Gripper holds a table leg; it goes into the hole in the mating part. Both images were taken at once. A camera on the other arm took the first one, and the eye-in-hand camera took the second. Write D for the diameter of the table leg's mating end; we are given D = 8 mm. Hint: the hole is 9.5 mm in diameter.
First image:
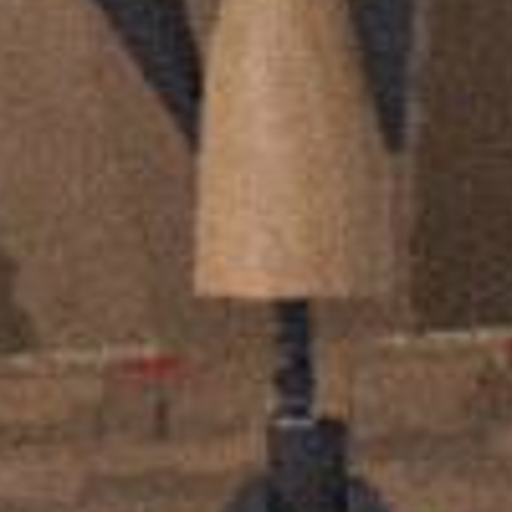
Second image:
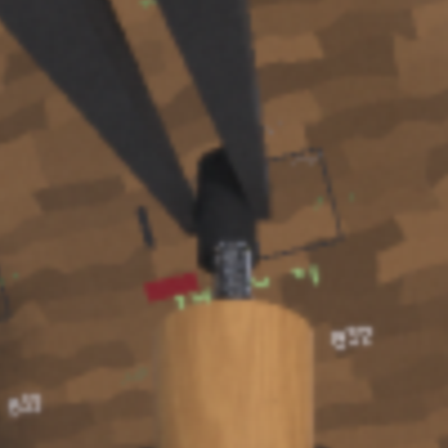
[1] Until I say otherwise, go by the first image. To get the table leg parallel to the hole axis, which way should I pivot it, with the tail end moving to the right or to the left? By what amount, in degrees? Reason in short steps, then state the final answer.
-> Tip at (294, 422)
50 mm back along its center line: (293, 106)
If it were straight, that would be at (293, 106)
The difference has a component of 0.0 px to the right
At about 6.32 px/mm, that's 0.0 / 6.32 = 0.0 mm
Its tail end leans asin(0.0 / 50) = 0° that way
Answer: 0°
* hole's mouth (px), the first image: (307, 420)
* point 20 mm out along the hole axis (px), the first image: (307, 296)
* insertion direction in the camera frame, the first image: [0.00, 1.00, 0.00]
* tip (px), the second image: (231, 251)
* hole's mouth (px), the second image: (227, 260)
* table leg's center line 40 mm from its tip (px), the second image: (233, 431)
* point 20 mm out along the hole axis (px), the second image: (228, 345)
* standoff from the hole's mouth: 0.2 mm
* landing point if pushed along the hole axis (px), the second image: (231, 250)
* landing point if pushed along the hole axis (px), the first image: (294, 423)
